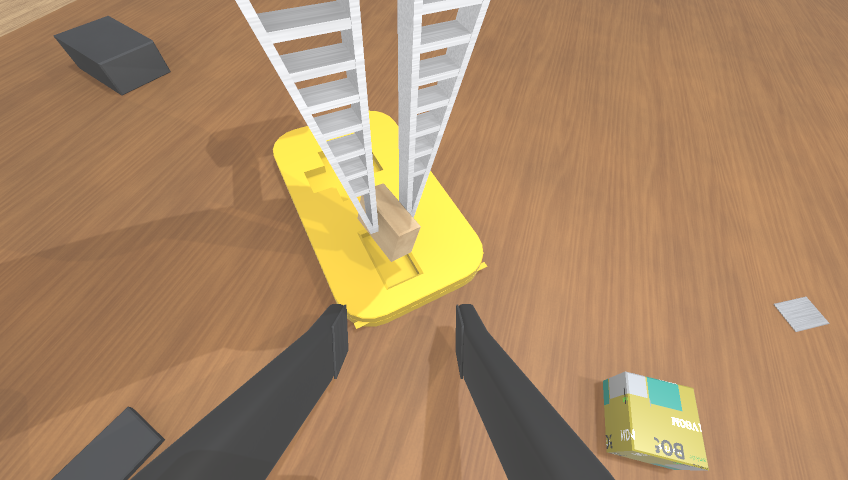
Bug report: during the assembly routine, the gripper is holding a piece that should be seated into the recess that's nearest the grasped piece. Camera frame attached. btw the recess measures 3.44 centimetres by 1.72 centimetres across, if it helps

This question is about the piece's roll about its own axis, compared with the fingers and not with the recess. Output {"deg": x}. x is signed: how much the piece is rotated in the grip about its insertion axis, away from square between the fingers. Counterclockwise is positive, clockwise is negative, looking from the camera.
{"deg": 9}
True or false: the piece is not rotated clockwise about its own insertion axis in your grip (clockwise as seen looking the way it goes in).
True
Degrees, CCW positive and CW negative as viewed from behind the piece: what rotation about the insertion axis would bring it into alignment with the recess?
-9°
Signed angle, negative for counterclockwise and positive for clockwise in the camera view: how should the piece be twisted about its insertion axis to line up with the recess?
9°
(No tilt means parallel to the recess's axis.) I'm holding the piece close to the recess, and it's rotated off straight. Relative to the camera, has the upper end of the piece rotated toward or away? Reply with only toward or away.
away
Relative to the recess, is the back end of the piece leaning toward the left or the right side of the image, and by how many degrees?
Toward the right side, 11 degrees
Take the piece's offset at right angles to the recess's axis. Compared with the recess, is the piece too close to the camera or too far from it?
Too far
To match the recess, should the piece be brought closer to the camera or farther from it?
Closer
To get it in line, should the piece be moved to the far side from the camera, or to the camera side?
To the camera side, 2 mm.
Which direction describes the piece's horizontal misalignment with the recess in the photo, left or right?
Left
